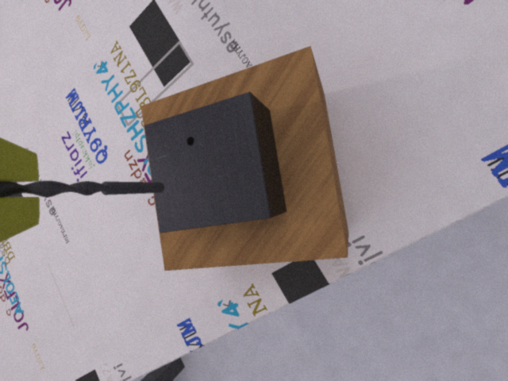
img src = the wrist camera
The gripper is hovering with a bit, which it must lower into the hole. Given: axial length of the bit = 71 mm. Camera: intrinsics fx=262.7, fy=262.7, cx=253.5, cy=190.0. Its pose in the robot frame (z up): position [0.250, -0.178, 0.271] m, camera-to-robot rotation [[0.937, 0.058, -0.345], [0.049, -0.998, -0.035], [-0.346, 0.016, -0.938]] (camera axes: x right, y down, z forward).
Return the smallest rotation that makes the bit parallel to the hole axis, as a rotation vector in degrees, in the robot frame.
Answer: [0, -1, 0]

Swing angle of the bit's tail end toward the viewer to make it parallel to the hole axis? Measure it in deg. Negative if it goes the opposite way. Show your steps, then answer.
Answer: If it were straight, the bit would be seen about 40° from end-on
It's seen about 39° from end-on
Its tail end leans 40 - 39 = 1° toward the viewer, so its leading end points away from the viewer
Final answer: -1

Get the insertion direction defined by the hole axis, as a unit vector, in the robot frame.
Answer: [0.00, 0.00, -1.00]

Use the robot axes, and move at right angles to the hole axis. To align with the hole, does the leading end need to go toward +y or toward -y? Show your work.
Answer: Move toward the bottom of the picture ≈ -27.8 mm, along [-0.10, -1.00, 0.00]
Move away from the viewer ≈ 13.4 mm, along [-1.00, 0.10, 0.00]
y: -27.8 × -1.0 + 13.4 × 0.1 = 29.1 mm
Final answer: +y

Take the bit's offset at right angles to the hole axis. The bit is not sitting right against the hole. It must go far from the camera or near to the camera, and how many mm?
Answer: Far from the camera, by 13.4 mm.

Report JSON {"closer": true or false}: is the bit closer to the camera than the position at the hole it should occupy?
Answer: {"closer": true}

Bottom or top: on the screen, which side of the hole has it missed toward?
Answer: bottom

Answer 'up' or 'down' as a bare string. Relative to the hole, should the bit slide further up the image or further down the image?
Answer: up
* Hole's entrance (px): (190, 141)
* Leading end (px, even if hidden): (160, 187)
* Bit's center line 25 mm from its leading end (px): (119, 188)
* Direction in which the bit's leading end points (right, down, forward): [0.33, -0.02, 0.94]
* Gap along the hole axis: 39.1 mm
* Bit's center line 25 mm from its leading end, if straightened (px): (118, 187)
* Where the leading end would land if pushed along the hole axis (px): (202, 187)
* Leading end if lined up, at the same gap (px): (145, 128)
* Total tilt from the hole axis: 1°
